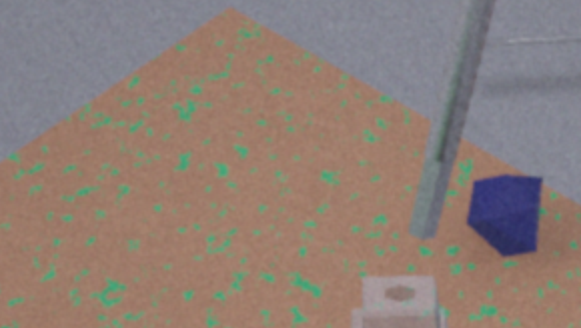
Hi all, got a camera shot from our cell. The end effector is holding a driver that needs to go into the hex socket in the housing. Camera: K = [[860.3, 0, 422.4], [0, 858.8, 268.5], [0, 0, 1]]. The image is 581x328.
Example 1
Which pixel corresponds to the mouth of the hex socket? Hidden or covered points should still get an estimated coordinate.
(400, 293)
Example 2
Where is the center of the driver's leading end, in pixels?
(421, 233)
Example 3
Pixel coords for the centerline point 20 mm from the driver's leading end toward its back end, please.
(460, 70)
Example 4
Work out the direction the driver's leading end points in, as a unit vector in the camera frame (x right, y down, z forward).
[-0.21, 0.85, 0.48]
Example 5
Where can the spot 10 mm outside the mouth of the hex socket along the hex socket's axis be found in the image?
(400, 215)
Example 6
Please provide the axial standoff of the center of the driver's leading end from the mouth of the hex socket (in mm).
6.7 mm
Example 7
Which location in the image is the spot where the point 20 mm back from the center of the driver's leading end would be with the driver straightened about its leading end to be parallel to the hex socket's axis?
(423, 64)
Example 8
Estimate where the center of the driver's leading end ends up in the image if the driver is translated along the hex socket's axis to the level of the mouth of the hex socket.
(420, 283)
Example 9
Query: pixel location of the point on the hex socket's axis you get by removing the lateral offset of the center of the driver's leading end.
(400, 242)
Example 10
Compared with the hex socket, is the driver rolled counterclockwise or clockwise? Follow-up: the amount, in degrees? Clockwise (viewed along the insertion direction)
Can't tell exactly from this view: somewhere between 19 deg clockwise and 12 deg counterclockwise. A closer look or another angle would help.
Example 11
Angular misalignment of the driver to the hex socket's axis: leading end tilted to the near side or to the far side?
far side
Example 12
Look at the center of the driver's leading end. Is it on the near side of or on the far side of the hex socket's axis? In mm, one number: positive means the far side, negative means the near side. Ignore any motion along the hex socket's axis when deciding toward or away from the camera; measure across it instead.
+2.5
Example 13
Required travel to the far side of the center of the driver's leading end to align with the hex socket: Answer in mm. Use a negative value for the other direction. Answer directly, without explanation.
-2.5
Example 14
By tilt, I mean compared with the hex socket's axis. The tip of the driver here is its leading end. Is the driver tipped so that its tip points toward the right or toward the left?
Its tip points toward the left.
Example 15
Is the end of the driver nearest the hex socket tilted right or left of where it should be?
left
